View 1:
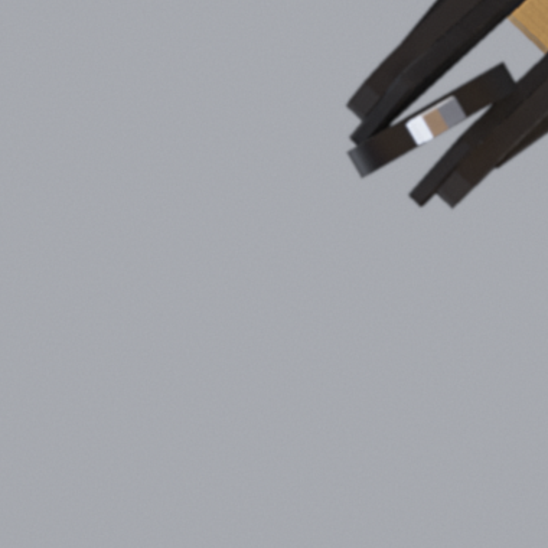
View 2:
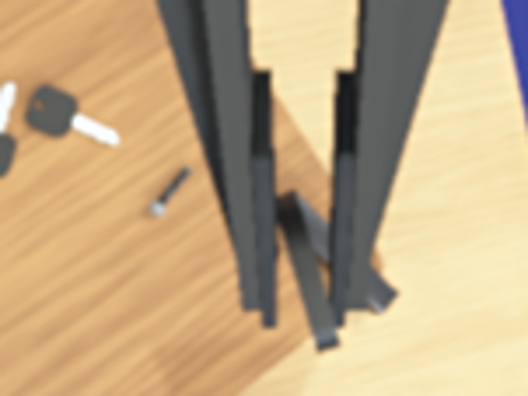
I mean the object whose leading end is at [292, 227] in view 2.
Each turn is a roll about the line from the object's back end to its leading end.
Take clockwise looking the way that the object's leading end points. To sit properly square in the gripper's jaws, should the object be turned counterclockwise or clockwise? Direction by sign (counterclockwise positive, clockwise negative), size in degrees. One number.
-16
